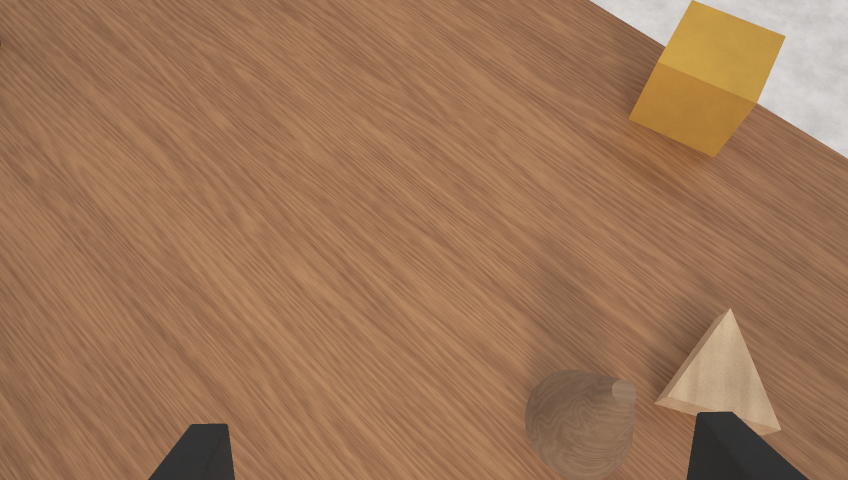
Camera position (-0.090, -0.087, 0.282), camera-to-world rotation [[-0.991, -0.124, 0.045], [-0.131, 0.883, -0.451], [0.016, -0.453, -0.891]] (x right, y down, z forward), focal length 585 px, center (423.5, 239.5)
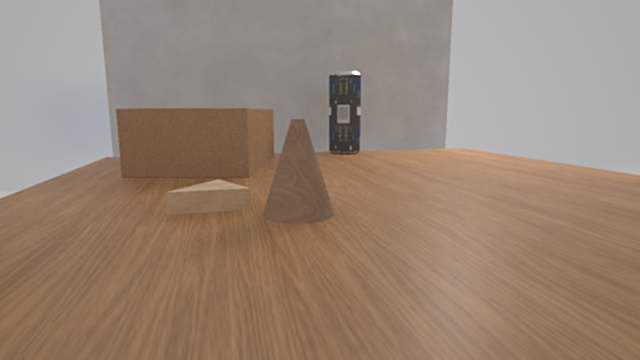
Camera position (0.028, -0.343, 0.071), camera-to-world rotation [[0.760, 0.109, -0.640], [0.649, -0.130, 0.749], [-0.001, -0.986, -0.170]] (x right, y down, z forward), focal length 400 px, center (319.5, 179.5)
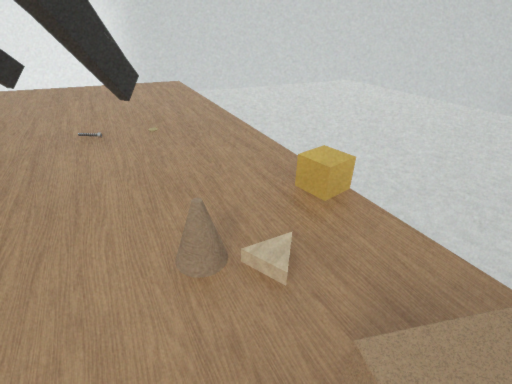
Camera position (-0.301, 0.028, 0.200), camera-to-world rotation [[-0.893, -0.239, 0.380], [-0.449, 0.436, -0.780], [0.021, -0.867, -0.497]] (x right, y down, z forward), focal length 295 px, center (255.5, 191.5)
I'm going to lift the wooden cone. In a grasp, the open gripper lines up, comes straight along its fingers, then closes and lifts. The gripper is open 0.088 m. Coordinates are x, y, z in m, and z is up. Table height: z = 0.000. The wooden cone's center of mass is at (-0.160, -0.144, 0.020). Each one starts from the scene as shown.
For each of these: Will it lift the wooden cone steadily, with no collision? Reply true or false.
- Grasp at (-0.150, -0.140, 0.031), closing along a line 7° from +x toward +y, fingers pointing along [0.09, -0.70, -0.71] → true
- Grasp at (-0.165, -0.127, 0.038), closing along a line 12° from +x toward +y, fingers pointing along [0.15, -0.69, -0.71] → false
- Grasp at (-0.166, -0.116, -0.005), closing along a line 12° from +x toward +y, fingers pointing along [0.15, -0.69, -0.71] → false
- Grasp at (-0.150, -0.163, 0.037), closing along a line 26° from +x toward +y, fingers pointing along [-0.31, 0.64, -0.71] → false
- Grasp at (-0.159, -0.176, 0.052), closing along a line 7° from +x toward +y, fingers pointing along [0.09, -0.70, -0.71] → false
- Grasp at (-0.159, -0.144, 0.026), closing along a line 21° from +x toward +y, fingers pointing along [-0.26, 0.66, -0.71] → true
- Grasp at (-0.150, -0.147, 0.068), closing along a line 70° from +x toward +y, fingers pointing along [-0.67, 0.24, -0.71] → false
